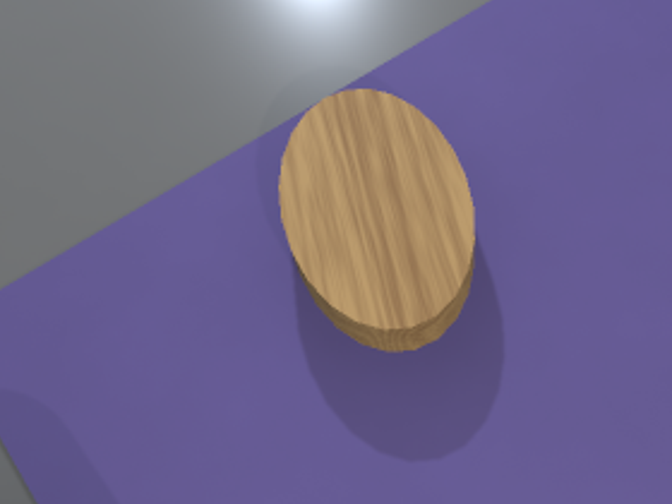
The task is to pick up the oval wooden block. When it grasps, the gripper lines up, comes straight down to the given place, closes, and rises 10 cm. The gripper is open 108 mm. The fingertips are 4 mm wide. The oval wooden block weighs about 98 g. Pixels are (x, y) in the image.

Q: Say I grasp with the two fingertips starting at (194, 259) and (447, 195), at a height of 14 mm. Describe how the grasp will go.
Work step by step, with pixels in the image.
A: Way in: a finger hits the oval wooden block at (445, 183).
Answer: A finger hits the oval wooden block on the way in.
